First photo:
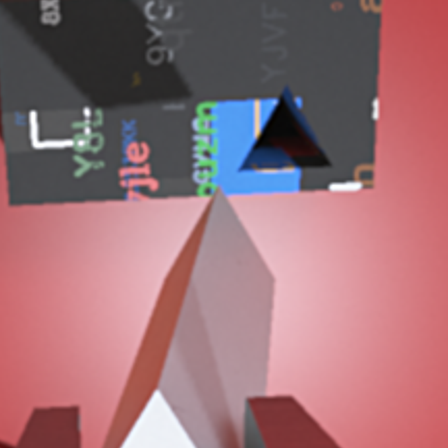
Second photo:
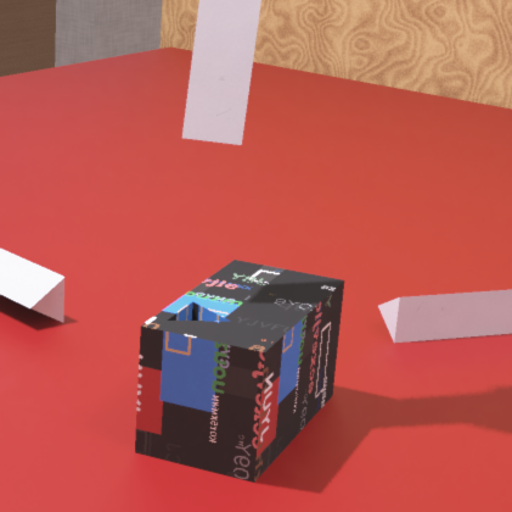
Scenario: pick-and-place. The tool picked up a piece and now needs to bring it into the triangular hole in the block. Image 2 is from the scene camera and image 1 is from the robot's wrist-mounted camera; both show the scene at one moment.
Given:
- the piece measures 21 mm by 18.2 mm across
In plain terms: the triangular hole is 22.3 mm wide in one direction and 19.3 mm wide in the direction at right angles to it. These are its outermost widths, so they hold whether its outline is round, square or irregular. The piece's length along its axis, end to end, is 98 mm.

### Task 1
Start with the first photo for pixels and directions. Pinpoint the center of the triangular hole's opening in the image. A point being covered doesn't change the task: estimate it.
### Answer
(285, 141)

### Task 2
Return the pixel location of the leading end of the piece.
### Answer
(219, 247)

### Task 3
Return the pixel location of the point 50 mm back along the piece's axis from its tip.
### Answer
(196, 340)

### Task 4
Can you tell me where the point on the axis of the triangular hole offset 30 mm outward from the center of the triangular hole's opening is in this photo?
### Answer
(310, 168)

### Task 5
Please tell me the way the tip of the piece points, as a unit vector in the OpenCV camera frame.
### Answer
[0.16, -0.38, 0.91]

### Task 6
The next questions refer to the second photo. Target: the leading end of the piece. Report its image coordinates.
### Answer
(209, 140)

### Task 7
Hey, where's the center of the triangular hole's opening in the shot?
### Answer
(197, 314)

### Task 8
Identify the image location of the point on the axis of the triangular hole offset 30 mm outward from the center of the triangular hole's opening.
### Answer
(202, 232)

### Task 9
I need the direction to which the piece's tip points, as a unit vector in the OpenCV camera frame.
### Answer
[-0.12, 0.97, 0.21]

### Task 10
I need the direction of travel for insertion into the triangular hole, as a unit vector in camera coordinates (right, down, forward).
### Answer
[-0.05, 0.93, 0.37]

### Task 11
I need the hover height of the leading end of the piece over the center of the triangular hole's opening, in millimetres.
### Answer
56 mm

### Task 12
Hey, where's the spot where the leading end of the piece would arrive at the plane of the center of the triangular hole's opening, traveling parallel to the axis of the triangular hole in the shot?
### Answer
(199, 291)

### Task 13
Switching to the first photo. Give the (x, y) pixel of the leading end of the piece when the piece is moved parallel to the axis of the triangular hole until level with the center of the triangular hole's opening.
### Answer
(189, 182)

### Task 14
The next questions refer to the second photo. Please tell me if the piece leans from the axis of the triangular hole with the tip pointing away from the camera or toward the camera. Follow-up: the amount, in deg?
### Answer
toward, 10.0°

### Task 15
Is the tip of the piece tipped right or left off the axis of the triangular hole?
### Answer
left

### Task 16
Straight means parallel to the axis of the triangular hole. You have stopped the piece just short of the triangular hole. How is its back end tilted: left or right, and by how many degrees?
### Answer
Right, 3.9°

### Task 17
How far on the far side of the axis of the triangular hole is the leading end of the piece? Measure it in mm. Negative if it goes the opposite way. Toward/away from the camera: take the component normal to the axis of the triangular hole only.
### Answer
+24

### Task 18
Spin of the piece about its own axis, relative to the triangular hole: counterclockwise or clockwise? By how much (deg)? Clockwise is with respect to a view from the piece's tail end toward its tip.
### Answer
0.0°
